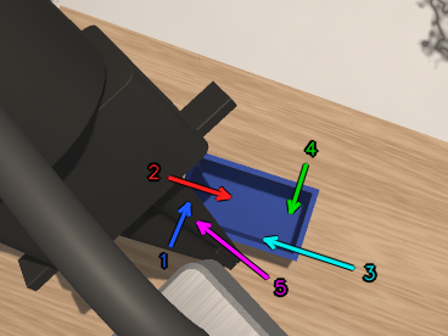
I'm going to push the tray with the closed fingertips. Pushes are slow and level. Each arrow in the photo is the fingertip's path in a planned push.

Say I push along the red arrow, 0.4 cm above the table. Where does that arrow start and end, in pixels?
From (169, 177) to (228, 196)

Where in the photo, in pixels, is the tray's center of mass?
(248, 204)

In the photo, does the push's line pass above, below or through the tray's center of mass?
Through it

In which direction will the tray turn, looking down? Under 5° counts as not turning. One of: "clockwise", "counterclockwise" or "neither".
neither
